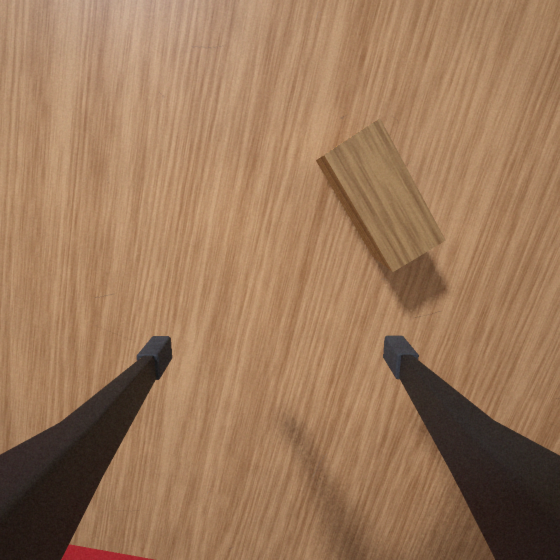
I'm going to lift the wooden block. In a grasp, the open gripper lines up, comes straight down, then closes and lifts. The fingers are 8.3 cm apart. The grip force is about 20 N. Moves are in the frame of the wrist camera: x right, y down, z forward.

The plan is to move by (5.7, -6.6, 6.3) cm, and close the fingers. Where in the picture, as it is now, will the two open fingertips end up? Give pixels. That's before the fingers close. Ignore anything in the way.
(306, 208) and (454, 208)

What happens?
It's held firmly, and lifts cleanly.

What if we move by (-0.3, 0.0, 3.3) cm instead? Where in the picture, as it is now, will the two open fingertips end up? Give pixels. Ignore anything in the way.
(185, 335) and (358, 334)

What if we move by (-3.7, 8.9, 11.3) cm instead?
(164, 447) and (285, 446)

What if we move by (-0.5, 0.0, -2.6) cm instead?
(131, 362) and (388, 361)

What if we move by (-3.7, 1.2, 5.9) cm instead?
(135, 350) and (287, 350)

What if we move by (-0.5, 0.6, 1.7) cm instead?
(171, 353) and (360, 352)

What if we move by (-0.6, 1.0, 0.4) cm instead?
(160, 370) and (366, 369)

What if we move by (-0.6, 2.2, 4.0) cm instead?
(182, 376) and (349, 376)

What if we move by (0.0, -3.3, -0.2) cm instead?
(169, 263) and (384, 262)
